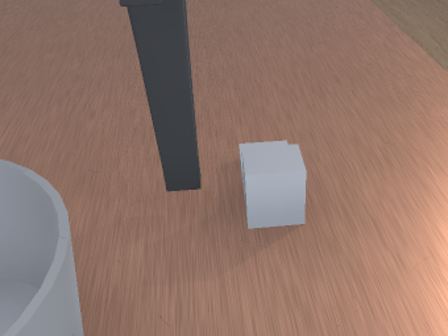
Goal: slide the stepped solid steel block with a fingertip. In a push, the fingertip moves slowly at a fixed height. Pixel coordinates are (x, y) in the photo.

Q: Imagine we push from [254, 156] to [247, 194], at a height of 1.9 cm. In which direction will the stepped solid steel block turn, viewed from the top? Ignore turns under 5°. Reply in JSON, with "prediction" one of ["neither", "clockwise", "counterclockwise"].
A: {"prediction": "counterclockwise"}
